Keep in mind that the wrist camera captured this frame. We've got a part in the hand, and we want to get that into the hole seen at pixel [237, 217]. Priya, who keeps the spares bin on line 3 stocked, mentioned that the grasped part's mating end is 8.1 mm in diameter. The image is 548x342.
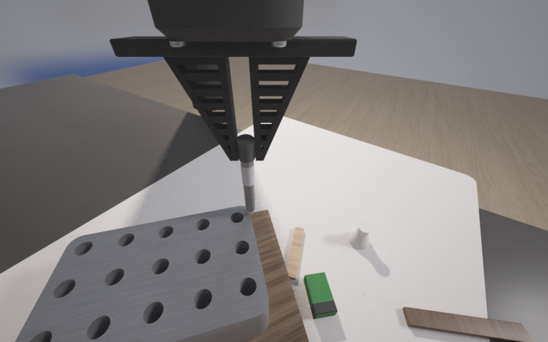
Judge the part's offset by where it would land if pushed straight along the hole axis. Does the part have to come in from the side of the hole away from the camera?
Yes
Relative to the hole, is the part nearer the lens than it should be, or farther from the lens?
Farther
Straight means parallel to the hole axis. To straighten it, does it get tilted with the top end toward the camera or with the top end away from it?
Top away
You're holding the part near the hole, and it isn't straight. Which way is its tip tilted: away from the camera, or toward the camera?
away
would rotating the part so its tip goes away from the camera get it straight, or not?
no
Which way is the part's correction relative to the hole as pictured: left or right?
Left
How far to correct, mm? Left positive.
11.0 mm
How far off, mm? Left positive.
-11.0 mm
